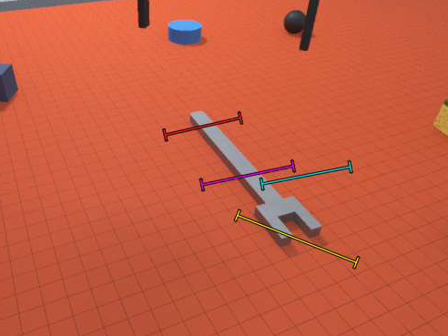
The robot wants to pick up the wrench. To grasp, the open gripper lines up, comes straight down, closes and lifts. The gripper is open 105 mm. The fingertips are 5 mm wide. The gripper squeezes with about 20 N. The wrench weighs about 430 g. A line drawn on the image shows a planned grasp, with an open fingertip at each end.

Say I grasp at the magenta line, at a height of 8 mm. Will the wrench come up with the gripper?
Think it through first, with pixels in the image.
Open fingertips: (202, 184) and (293, 166)
Way in: clear.
The fingers overlap it by 4 mm from their tips.
Width at the pads: 19 mm
Once gripped, the pads press on it head-on.
Weight: about 430 g
Center of mass: (243, 170), 12 mm horizontally from the middle of where it's gripped
The pads can hold that.
Answer: Yes.
